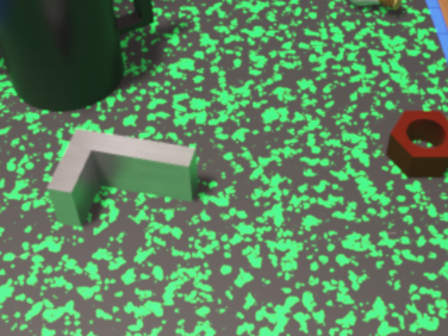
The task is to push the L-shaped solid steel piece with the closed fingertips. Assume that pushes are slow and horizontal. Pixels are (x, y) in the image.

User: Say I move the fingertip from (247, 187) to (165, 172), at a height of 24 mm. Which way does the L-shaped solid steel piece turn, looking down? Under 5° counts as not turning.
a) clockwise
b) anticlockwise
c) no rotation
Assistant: c
